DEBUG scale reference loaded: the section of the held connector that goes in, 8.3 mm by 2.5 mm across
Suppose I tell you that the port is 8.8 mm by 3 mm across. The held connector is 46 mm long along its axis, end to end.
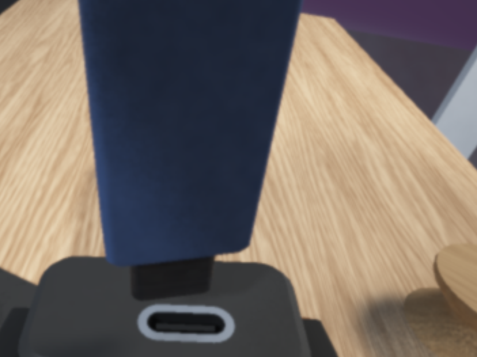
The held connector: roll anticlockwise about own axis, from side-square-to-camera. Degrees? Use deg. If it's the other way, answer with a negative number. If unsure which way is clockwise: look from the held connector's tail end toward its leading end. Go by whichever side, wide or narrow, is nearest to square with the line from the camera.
14
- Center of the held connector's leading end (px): [171, 289]
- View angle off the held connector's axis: 42 deg
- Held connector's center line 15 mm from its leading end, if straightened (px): [177, 160]

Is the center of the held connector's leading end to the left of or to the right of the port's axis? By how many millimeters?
Left, 2 mm

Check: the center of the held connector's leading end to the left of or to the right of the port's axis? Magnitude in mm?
Left, 2 mm

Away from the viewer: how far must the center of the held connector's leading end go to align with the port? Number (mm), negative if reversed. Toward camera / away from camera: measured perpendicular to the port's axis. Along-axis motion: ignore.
0

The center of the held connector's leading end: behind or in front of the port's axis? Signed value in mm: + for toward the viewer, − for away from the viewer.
0
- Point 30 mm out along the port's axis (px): [213, 29]

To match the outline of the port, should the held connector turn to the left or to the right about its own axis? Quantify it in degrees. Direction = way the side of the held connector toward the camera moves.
Left, 13 deg

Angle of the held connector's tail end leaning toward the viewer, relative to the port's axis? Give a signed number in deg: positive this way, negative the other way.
0
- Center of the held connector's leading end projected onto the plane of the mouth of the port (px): [169, 324]
